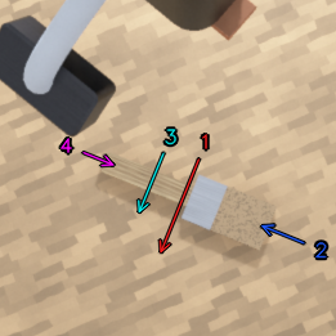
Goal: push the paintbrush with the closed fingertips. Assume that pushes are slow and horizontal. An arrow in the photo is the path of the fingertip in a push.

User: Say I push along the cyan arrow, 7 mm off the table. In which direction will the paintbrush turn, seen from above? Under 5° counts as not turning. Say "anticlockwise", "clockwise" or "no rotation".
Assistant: anticlockwise
